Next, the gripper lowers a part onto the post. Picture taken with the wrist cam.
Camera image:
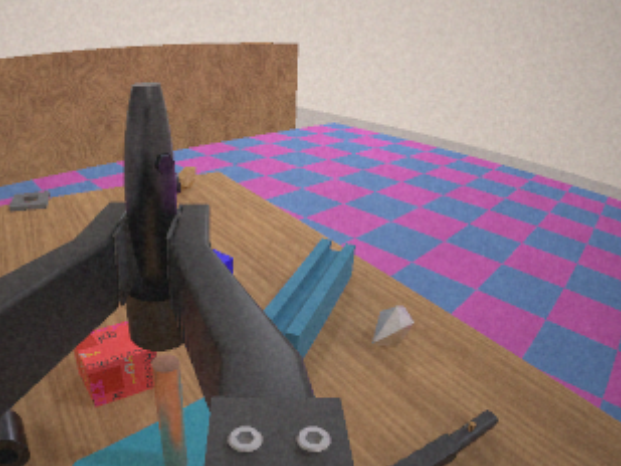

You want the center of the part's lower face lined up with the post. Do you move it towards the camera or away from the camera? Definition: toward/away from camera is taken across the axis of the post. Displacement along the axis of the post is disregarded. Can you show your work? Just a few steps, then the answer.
Leading end at (160, 332), post at (165, 363)
Gap along the axis ≈ 9.5 mm
Pushed straight on, it lands at (162, 355)
Its miss has a component of 8.0 px away from the camera
Scale that way ≈ 1.99 px/mm
Offset = 8.0 / 1.99 = 4.0 mm
Answer: towards
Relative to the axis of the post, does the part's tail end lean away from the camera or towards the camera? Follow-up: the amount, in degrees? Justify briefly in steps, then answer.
Leading end at (160, 332)
50 mm back along its center line: (149, 180)
If it were straight, that would be at (149, 179)
The difference has a component of 0.9 px towards the camera
At about 1.17 px/mm, that's 0.9 / 1.17 = 0.8 mm
Its tail end leans asin(0.8 / 50) = 1° that way, so its leading end points away from the camera
Answer: 1 degree towards
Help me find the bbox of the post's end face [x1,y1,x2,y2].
[151, 354, 179, 372]
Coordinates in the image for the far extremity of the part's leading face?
(158, 314)
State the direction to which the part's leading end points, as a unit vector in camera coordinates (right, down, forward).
[-0.01, 0.93, 0.37]
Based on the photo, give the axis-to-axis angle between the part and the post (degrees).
1
